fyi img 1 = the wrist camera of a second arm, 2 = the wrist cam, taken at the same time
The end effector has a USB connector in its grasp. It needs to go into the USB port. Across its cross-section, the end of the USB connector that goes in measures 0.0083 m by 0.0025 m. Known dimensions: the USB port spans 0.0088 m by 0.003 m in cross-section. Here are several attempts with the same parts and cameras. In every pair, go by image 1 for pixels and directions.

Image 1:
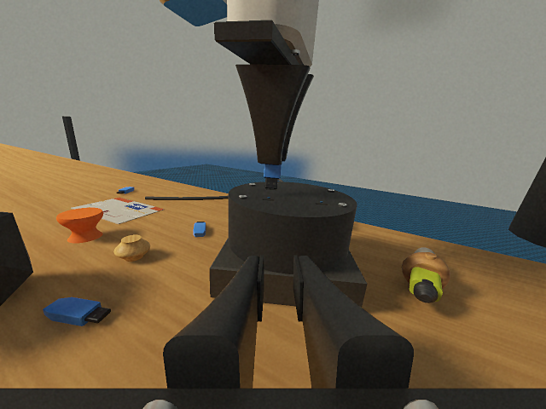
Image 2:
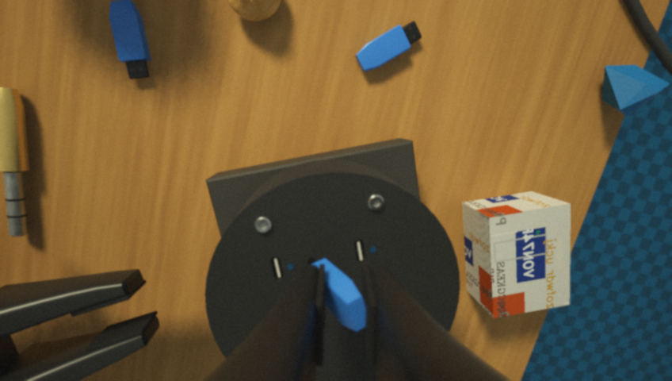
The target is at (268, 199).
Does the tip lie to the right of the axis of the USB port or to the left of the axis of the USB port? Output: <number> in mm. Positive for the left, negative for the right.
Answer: -1.3
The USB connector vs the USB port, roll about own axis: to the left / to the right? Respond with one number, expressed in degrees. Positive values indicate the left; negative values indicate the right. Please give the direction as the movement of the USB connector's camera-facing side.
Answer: -5
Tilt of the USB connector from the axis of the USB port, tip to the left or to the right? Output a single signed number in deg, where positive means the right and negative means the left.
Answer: -2
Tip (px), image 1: (270, 188)

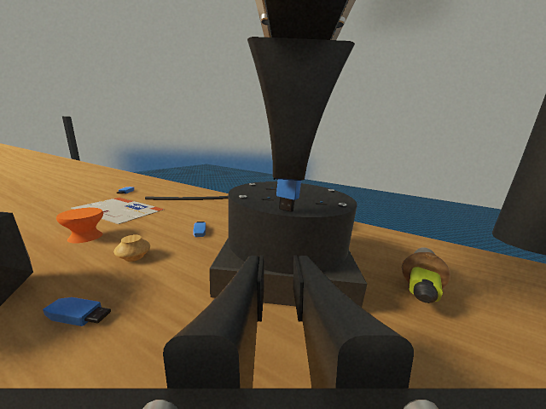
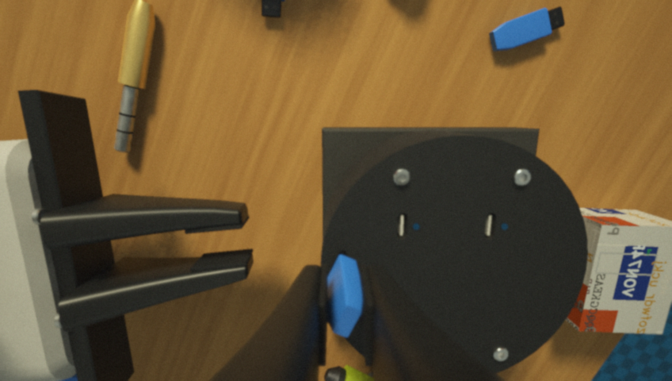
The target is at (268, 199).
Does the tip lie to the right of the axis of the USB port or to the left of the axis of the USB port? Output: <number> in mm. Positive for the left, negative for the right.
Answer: -10.6
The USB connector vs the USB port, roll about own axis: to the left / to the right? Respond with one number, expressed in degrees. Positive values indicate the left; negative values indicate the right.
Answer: 25
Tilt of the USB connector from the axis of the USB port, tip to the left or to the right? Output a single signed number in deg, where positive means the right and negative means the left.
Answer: -2
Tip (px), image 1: (285, 210)

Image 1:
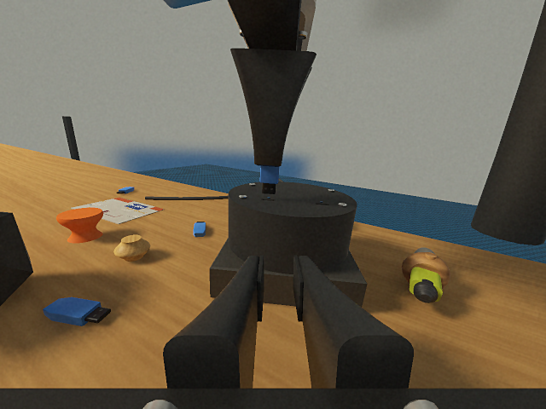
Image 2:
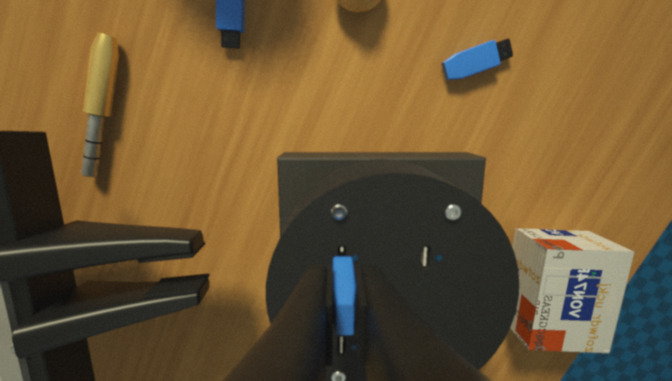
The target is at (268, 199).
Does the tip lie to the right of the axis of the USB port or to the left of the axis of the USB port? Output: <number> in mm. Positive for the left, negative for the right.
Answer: 0.0
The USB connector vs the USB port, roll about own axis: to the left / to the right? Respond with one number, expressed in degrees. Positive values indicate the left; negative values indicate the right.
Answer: 0
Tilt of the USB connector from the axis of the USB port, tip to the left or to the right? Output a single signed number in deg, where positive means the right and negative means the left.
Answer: 0
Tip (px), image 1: (268, 193)

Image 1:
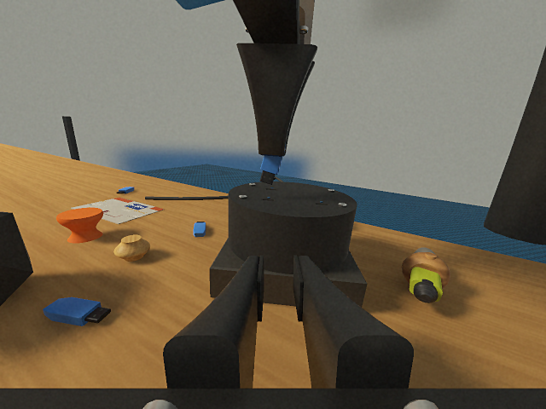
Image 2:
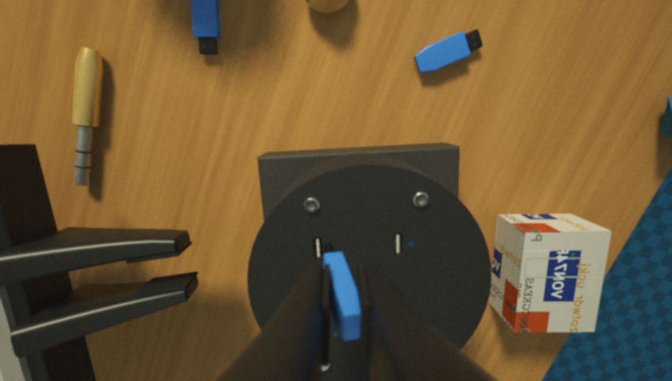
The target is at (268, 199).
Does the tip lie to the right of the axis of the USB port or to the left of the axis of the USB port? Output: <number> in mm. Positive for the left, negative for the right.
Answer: 2.1
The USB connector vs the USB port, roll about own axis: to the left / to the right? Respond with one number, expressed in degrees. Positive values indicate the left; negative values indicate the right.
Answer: 3
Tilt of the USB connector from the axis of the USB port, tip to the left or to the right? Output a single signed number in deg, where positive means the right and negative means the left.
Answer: -13
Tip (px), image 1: (265, 183)

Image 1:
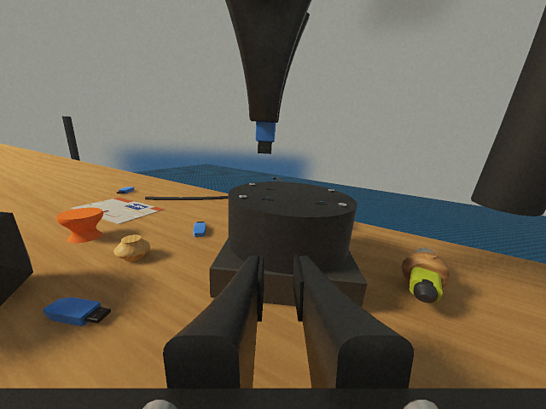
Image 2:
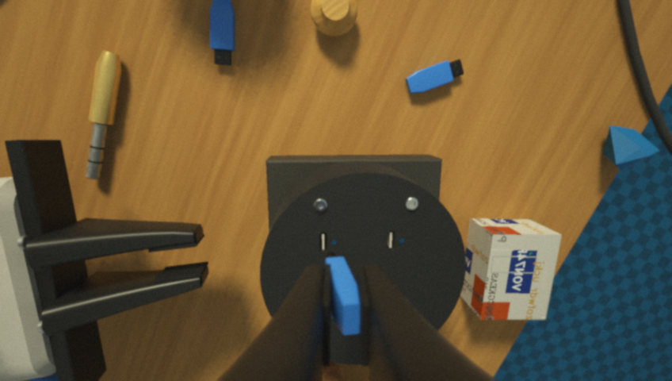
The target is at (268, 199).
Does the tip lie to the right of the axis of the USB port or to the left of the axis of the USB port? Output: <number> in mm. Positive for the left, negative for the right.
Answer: 3.9
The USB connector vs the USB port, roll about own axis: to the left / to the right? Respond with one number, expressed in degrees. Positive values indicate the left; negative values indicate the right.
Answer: 0
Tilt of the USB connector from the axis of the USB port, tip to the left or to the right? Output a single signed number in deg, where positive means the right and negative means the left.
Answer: 0
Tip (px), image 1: (264, 153)

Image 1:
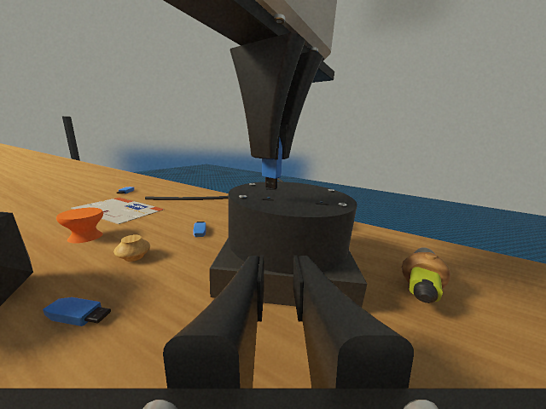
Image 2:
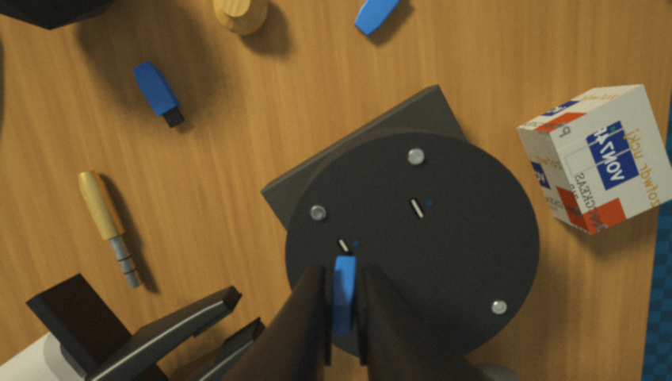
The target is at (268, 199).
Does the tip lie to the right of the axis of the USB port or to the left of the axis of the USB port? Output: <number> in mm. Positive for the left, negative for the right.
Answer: -1.3
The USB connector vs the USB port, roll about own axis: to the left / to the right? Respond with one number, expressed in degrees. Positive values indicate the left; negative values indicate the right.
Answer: 31
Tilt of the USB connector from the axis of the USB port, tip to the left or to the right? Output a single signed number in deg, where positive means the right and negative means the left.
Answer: 2
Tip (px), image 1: (271, 187)
